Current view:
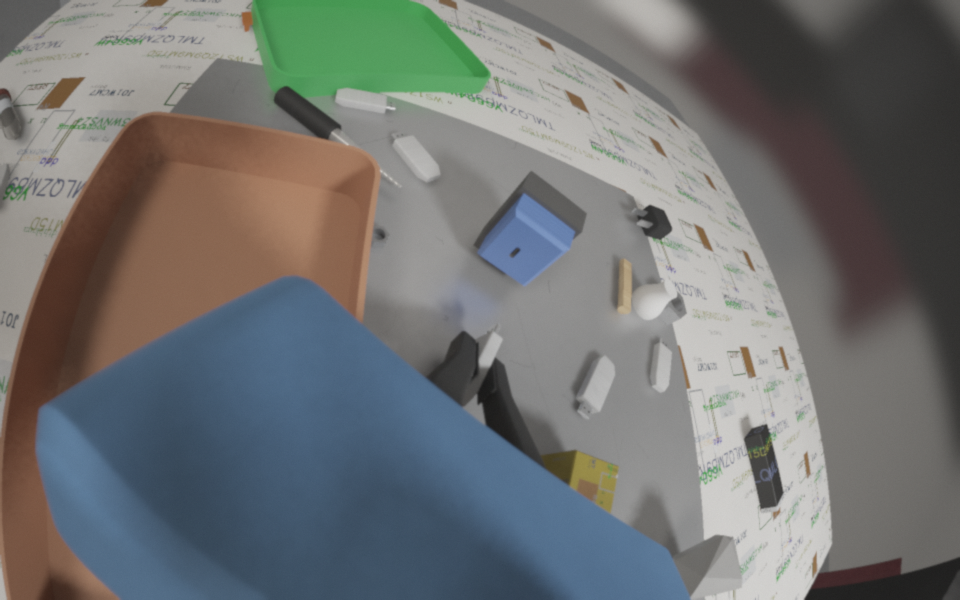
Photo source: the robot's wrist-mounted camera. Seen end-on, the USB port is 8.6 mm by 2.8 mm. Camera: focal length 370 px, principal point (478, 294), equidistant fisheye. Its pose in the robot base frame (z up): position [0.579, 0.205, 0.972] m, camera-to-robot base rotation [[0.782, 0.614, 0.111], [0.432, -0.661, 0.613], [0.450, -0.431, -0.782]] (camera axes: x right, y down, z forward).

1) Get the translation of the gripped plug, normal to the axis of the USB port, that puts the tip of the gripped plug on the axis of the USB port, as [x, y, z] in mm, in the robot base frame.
[-9.2, -0.8, 11.5]

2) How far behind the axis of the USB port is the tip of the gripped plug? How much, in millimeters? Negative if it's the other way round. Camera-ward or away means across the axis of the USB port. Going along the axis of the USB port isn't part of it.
13.6

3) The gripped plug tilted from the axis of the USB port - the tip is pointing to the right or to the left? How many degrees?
Right, 2.3°

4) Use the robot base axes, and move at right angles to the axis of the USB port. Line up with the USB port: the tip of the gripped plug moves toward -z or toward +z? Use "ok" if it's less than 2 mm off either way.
+z

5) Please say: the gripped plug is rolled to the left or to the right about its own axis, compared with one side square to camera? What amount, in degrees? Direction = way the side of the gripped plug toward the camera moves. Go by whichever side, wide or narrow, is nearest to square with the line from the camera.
Right, 21.4°

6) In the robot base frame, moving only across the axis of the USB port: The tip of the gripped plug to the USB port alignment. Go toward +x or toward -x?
-x

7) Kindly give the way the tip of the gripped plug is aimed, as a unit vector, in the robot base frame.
[-0.06, 1.00, 0.02]
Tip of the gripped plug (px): (494, 326)
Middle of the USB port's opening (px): (514, 252)
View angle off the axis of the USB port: 44.8°
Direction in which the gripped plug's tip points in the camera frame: [0.40, -0.70, 0.59]
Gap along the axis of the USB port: 34.5 mm
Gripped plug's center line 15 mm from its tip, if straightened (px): (483, 353)
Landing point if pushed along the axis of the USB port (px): (517, 274)
